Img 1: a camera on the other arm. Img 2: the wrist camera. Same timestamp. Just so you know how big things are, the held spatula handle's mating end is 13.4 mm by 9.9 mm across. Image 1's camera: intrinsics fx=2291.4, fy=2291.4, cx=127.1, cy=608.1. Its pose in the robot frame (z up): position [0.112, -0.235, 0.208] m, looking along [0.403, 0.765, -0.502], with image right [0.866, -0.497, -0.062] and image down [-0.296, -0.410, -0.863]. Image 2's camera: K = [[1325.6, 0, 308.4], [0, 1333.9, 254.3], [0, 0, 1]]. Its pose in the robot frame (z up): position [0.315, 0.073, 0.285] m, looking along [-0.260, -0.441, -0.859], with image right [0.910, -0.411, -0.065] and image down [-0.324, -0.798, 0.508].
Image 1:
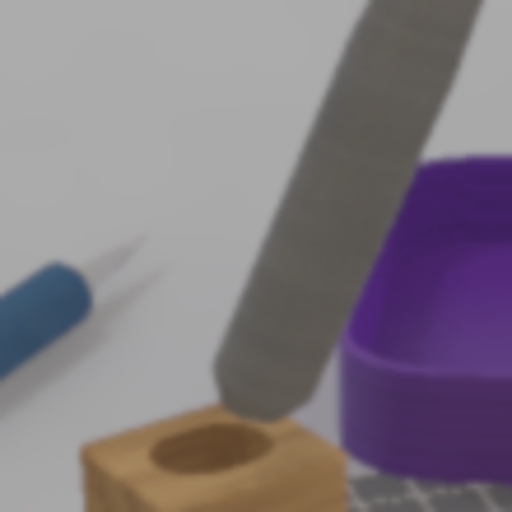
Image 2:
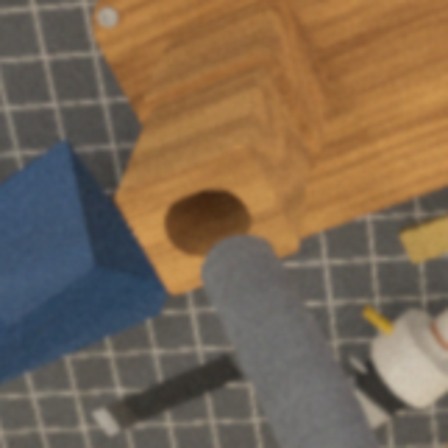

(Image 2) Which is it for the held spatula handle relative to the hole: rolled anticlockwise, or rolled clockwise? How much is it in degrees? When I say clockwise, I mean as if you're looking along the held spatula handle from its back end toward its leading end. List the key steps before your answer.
Across its leading end, its midline runs from [209, 261] to [251, 242]
Matched to the hole, that would run from [210, 263] to [250, 240]
So it's rolled about 8° clockwise
=> Clockwise, 8°

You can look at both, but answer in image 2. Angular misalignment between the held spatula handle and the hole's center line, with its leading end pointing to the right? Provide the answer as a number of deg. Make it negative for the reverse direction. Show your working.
Leading end at [230, 251]
30 mm back along its center line: [285, 357]
If it were straight, that would be at [207, 352]
The difference has a component of 77.3 px to the right
At about 6.52 px/mm, that's 77.3 / 6.52 = 11.9 mm
Its back end leans asin(11.9 / 30) = 23° that way, so its leading end points to the left
=> -23

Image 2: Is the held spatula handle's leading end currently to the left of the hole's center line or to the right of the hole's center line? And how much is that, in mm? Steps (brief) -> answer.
Leading end at [230, 251], hole at [207, 223]
Gap along the axis ≈ 5.9 mm
Pushed straight in, it lands at [234, 234]
Its miss has a component of 29.2 px to the right
Scale that way ≈ 5.72 px/mm
Offset = 29.2 / 5.72 = 5.1 mm
=> Right, 5.1 mm
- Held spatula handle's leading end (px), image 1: [250, 409]
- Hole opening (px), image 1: [211, 448]
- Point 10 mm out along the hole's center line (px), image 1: [207, 374]
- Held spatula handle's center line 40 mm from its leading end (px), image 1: [380, 108]
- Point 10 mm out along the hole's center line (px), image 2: [199, 252]
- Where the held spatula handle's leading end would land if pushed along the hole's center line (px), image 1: [251, 452]
